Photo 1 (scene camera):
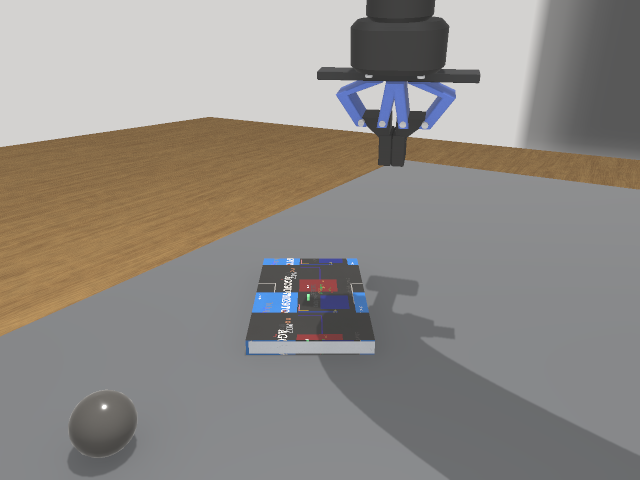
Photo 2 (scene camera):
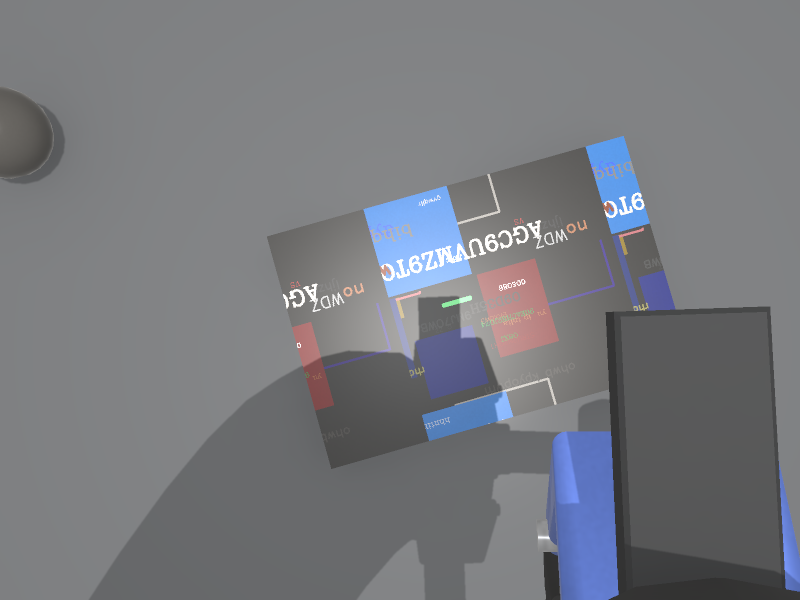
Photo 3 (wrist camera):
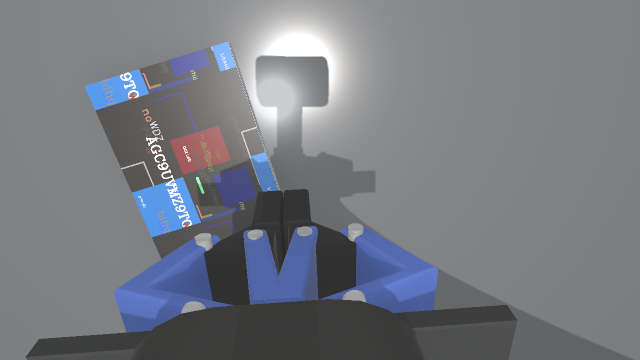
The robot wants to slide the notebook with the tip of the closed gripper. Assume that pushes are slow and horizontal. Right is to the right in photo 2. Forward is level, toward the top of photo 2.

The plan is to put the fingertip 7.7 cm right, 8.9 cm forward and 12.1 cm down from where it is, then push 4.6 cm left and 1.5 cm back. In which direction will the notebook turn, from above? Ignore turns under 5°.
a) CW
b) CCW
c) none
c
